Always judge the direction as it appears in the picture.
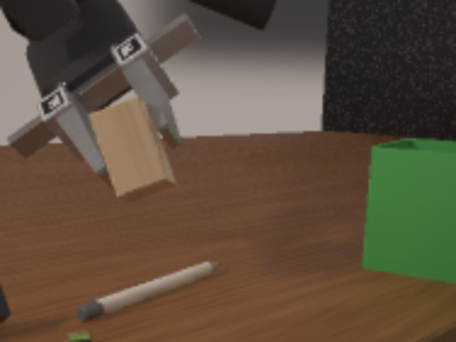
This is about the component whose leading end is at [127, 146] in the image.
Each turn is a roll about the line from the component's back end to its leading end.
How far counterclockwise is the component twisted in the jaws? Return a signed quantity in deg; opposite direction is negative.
-14
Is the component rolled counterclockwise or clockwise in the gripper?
clockwise
